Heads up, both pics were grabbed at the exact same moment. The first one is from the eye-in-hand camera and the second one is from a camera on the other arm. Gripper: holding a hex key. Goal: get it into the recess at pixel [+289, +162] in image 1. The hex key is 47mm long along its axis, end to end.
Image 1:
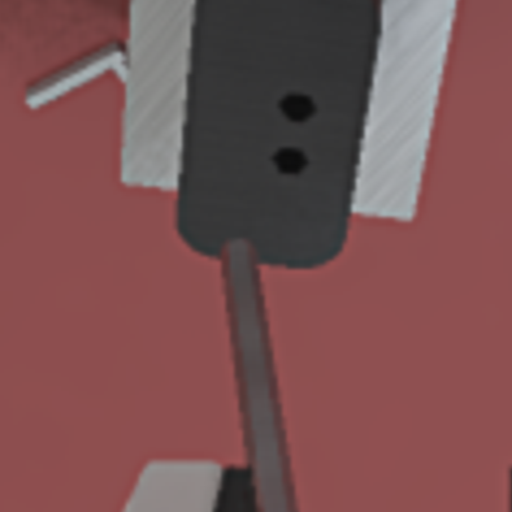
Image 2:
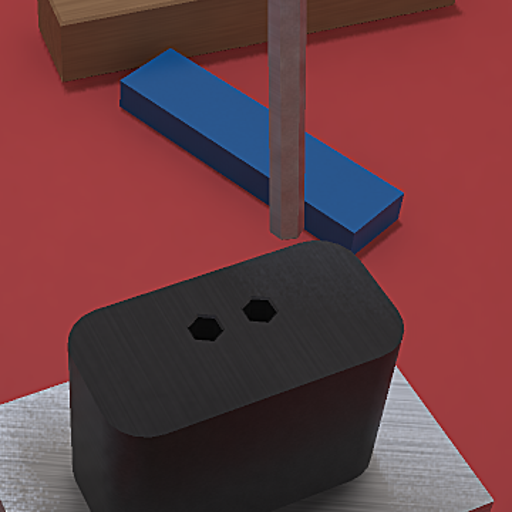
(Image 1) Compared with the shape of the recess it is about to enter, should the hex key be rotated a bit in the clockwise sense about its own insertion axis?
Yes
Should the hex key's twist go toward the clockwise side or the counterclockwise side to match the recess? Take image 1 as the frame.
clockwise
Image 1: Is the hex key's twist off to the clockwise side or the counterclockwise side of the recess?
counterclockwise
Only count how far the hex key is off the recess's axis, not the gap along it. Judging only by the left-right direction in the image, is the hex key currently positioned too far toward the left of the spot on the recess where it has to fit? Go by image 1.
Yes
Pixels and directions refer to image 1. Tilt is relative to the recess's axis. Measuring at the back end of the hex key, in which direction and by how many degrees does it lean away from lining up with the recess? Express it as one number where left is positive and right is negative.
-11°
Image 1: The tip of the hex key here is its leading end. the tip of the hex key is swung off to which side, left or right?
left
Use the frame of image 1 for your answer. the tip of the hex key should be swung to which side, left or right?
right
